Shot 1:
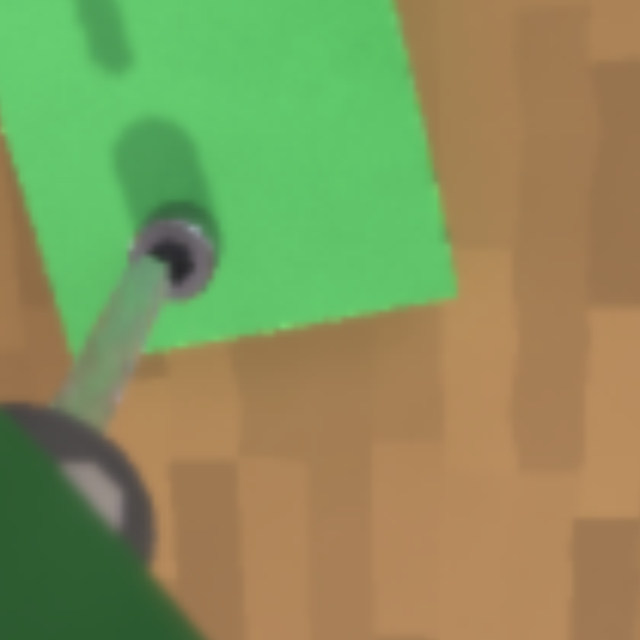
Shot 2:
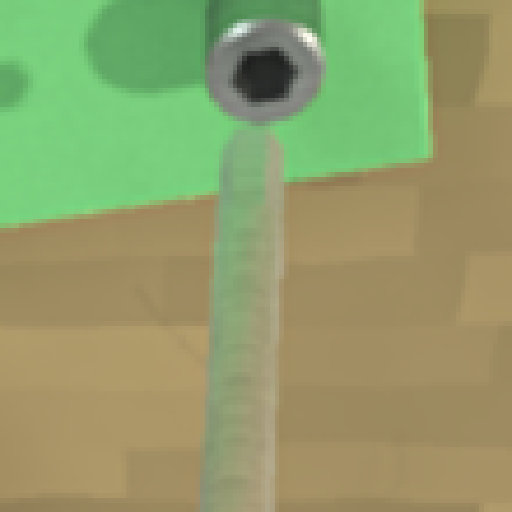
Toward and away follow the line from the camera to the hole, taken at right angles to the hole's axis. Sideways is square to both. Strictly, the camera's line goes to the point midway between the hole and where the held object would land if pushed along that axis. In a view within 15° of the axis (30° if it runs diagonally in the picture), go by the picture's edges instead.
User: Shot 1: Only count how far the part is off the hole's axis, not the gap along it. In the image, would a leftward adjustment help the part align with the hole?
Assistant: No
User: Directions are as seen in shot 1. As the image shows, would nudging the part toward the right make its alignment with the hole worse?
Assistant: No
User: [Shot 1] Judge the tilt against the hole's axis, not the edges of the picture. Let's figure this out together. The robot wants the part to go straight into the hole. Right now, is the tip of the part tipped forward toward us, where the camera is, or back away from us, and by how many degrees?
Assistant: Back away from us, 3 degrees.
